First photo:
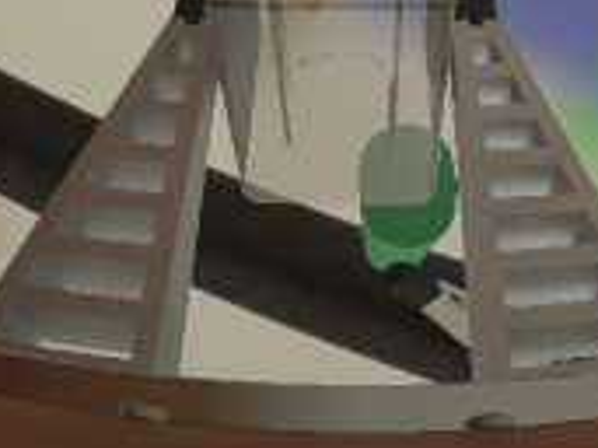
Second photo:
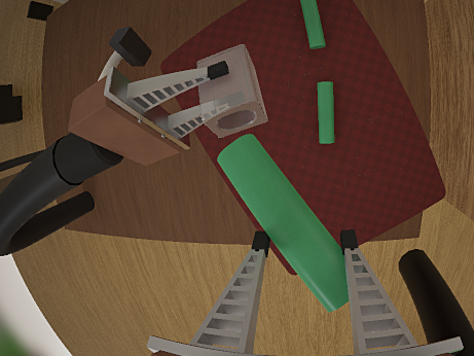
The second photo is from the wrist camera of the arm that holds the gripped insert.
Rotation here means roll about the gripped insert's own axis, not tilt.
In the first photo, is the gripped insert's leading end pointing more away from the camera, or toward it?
toward
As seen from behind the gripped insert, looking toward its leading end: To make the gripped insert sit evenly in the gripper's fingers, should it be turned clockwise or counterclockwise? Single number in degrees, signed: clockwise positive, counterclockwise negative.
+1
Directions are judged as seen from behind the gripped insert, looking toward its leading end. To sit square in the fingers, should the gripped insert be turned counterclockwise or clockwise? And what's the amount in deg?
1° clockwise
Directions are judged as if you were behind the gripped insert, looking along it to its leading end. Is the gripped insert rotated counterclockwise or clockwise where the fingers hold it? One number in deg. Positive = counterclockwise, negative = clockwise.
+1
